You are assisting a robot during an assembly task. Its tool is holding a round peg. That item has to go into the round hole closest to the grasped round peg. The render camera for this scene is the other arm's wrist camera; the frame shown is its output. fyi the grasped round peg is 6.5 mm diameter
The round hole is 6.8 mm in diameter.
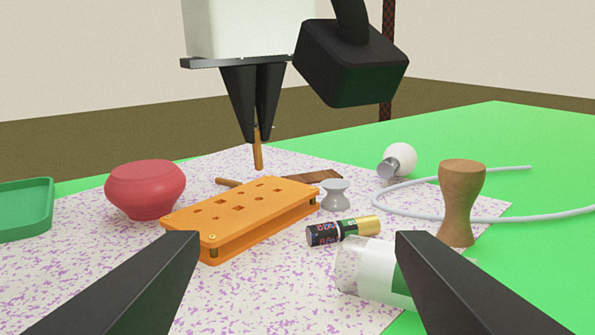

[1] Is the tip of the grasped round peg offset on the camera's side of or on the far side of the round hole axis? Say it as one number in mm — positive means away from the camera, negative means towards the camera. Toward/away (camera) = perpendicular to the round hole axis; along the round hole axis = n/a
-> -1.8
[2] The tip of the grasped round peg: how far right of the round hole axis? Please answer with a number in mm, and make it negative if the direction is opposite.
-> 1.8
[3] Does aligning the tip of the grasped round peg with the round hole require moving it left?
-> yes
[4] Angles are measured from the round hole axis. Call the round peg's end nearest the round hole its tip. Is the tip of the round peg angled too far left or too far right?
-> Too far right
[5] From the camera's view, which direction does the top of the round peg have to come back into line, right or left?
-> Right
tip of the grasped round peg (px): (259, 169)
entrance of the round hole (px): (258, 198)
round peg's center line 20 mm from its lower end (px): (256, 143)
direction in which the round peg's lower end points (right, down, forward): [0.08, 0.94, 0.34]
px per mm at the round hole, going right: 1.3
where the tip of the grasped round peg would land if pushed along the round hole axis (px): (261, 199)
